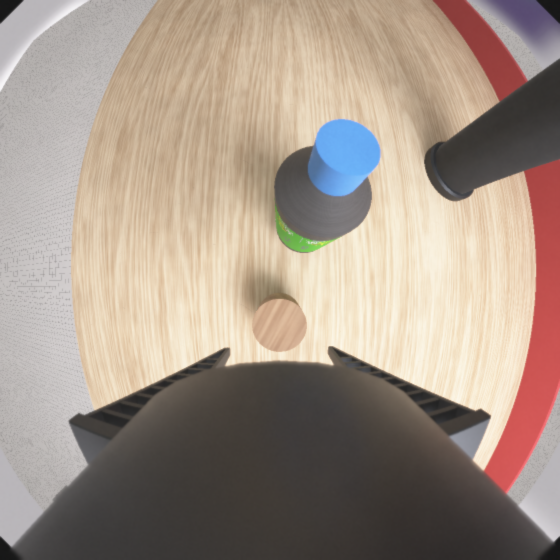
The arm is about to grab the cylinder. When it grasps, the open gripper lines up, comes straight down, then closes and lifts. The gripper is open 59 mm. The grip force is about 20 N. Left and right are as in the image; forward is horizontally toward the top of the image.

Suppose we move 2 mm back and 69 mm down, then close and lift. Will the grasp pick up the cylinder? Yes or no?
No

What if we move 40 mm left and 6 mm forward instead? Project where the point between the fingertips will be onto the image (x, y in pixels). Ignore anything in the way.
[213, 341]

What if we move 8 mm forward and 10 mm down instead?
[279, 334]

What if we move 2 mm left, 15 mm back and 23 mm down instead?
[276, 360]

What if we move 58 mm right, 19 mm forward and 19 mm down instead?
[362, 312]
